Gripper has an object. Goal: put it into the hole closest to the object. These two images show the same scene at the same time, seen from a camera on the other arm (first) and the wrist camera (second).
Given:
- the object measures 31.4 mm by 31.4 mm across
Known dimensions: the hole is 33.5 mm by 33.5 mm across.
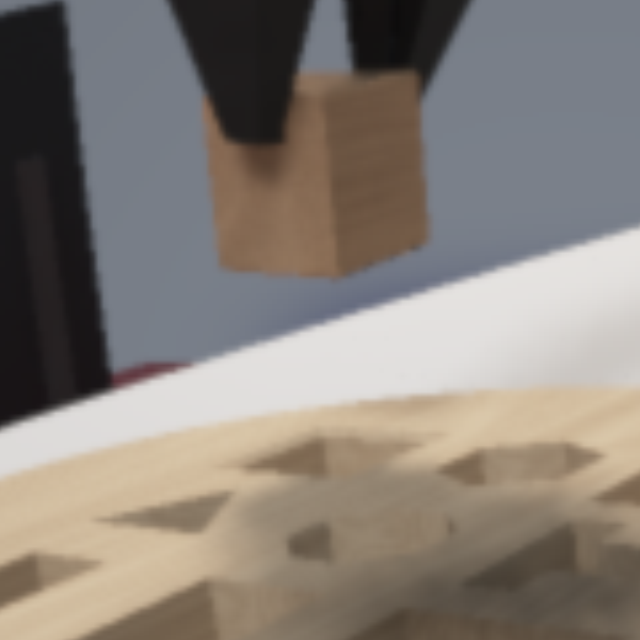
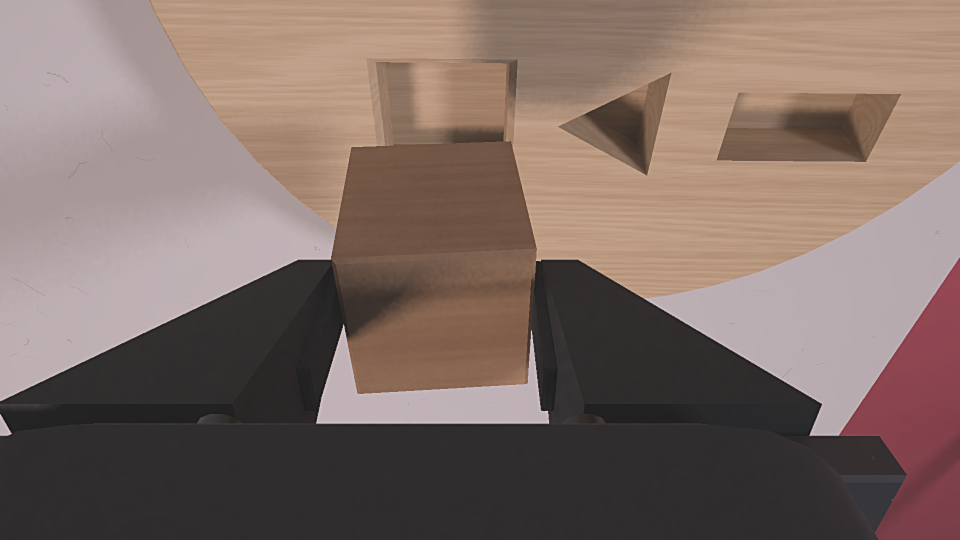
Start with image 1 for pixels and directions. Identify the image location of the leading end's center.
(325, 257)

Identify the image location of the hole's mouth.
(332, 450)

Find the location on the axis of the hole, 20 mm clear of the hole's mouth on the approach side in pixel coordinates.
(320, 358)

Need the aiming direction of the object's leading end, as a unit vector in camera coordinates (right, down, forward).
[0.05, 0.93, 0.37]

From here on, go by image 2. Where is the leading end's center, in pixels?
(435, 209)

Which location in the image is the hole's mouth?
(444, 125)

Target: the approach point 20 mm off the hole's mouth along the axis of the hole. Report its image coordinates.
(440, 168)

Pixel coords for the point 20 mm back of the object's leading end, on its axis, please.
(437, 267)

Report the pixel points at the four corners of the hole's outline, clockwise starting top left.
(374, 65), (509, 66), (504, 177), (387, 177)

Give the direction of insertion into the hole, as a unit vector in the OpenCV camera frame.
[0.00, -0.69, 0.72]

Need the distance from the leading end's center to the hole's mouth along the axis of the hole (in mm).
41.7

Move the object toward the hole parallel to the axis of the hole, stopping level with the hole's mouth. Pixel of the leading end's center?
(444, 110)

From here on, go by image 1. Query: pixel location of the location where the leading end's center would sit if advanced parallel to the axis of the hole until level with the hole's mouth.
(348, 451)

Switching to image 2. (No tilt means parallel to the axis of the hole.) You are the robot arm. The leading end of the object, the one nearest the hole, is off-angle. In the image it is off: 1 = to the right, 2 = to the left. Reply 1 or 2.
2

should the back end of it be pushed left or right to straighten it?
left

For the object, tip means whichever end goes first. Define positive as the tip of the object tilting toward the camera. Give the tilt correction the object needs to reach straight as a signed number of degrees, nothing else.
5

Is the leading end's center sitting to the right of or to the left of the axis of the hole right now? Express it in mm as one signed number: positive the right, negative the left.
-0.4

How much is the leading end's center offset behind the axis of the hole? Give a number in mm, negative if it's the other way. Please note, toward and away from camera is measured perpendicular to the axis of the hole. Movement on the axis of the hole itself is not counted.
-4.6
